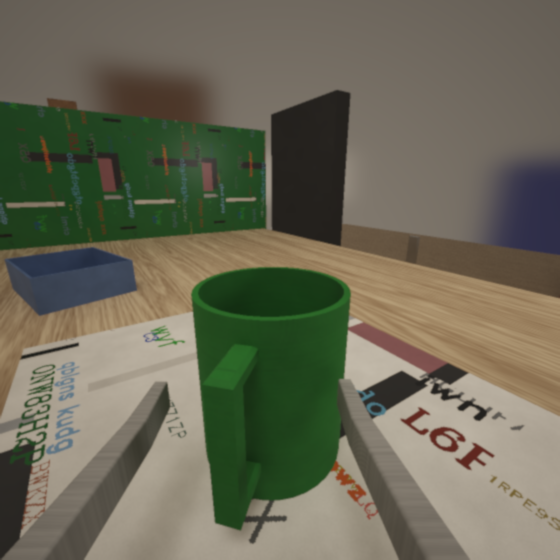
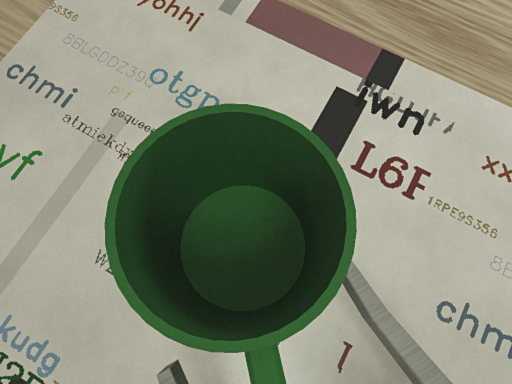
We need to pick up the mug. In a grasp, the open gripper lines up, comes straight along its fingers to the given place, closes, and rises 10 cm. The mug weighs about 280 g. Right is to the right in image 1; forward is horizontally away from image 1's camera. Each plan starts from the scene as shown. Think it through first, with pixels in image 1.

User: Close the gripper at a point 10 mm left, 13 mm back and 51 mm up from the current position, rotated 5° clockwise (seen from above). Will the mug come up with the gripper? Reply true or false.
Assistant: Open fingertips: (121, 303) and (326, 309)
Their height above the table: 113 mm
Way in: clear.
Between the pads: nothing. They close 13 mm to the side of it.
Answer: false

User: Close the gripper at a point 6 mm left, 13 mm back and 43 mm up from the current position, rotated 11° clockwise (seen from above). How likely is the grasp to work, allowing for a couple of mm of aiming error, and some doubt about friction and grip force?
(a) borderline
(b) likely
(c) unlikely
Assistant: Open fingertips: (141, 316) and (338, 332)
Their height above the table: 106 mm
Way in: clear.
Between the pads: nothing. They close 5 mm to the side of it.
Answer: c

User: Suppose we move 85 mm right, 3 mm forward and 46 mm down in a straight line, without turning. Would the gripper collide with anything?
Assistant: Path of the gripper's tip: (253, 393) to (413, 461)
Height above the table: 62 mm to 16 mm
After 30 mm, a finger hits the mug at (211, 486).
Answer: Yes

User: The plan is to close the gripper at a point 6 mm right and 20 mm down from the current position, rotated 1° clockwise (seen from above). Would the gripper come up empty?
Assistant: Open fingertips: (185, 427) and (347, 426)
Their height above the table: 42 mm
Way in: clear.
The fingers overlap it by 33 mm from their tips.
Width at the pads: 43 mm
Once gripped, the pads press on it head-on.
Weight: about 280 g
Center of mass: (269, 383)
The pads can hold that.
Answer: No.

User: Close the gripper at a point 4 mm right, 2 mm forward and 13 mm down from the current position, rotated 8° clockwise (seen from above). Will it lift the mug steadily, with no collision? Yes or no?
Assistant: Open fingertips: (186, 404) and (345, 418)
Their height above the table: 50 mm
Way in: clear.
The fingers overlap it by 37 mm from their tips.
Width at the pads: 27 mm
Once gripped, the pads press on it head-on.
Weight: about 280 g
Center of mass: (269, 383)
The pads can hold that.
Answer: Yes
